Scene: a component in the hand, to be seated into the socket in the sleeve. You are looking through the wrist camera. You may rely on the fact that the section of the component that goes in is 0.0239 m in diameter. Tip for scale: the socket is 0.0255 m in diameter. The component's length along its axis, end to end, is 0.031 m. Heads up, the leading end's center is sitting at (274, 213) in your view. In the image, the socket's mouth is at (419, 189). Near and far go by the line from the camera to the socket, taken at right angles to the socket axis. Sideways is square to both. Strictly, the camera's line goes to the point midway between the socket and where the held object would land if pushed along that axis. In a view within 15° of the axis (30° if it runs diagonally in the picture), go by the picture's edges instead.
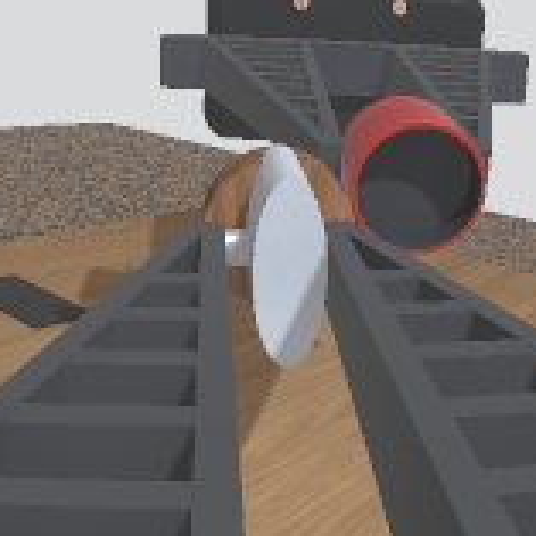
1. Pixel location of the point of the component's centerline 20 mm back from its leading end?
(283, 250)
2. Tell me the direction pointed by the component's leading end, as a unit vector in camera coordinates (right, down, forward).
[0.00, -0.22, 0.98]
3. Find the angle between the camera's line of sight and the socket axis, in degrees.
21.2
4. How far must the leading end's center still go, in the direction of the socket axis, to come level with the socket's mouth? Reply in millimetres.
23.2 mm
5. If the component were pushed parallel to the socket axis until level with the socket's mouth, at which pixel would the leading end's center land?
(270, 172)
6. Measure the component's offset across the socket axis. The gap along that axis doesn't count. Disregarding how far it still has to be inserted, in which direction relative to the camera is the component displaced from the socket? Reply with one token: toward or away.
toward
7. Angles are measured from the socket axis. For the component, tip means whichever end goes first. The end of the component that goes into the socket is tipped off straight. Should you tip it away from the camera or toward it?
toward
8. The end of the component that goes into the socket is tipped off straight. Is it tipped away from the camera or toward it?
away
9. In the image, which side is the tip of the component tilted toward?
Left
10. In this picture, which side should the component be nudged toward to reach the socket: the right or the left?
It should be nudged toward the right.
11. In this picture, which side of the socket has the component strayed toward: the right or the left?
It has strayed toward the left.
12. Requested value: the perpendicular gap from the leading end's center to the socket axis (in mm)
29.7
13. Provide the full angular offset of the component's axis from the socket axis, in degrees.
4.5
